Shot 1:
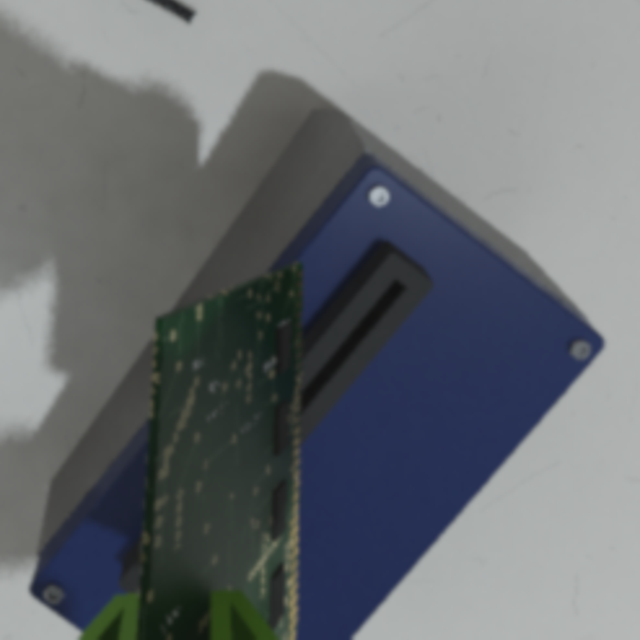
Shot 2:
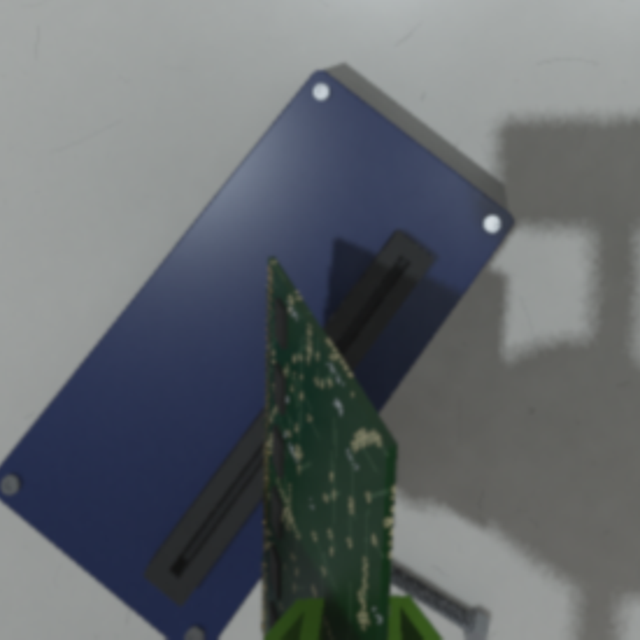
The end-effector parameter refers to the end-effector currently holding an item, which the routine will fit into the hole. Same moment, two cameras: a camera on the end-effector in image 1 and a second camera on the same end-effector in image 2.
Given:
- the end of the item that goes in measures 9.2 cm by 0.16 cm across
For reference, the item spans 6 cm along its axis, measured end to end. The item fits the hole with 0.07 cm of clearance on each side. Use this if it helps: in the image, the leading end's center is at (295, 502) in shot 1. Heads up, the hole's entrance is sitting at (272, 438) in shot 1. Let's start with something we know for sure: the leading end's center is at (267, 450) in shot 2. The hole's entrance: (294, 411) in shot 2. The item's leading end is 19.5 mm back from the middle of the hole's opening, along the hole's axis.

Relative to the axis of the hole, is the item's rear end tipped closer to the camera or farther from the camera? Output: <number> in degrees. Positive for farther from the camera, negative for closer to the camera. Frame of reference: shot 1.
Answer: -19
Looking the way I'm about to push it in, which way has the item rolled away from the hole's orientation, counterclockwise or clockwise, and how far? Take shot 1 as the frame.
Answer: Counterclockwise, 39°.
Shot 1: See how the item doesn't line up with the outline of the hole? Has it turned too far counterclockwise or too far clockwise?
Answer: counterclockwise
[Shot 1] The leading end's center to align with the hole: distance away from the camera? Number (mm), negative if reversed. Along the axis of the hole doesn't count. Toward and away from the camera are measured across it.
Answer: 0.5
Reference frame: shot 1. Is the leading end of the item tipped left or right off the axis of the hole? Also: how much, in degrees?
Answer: 22° right
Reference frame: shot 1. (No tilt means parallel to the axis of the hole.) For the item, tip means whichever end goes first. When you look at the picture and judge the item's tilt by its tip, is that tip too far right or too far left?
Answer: The tip is too far right.
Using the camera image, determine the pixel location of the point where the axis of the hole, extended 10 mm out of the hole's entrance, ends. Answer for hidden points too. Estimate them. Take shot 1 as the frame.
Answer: (274, 471)
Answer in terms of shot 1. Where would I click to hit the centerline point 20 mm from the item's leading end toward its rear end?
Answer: (257, 551)
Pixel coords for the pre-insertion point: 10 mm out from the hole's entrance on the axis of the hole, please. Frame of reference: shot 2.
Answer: (289, 427)
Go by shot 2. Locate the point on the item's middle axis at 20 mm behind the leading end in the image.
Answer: (294, 520)
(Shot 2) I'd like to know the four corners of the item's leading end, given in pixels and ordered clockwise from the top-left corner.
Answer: (267, 267), (274, 265), (267, 617), (261, 620)
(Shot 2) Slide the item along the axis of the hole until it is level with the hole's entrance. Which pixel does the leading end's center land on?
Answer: (279, 414)
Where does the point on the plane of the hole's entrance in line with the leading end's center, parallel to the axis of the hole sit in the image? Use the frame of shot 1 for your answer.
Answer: (288, 435)
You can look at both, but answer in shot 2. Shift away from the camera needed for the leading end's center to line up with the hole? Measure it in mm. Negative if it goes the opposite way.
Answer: -1.9
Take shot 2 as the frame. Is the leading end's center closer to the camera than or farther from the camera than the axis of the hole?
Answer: farther
